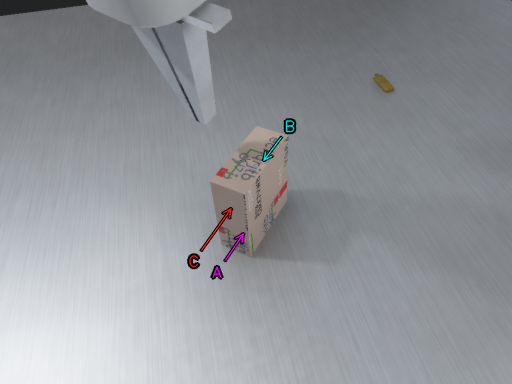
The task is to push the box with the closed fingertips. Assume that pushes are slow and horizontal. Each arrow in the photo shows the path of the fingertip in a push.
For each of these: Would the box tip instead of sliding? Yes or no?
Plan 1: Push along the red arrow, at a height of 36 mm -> No
